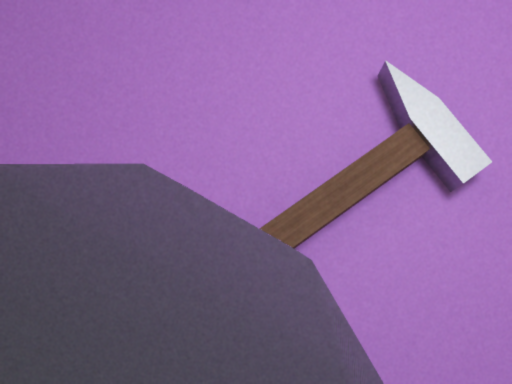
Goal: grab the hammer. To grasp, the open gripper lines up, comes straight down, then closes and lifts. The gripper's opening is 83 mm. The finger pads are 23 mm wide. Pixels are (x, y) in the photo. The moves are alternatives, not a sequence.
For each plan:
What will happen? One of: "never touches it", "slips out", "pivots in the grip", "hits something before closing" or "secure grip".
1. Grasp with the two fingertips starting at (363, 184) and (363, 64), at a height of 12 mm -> hits something before closing
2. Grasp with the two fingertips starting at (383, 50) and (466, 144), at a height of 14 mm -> hits something before closing
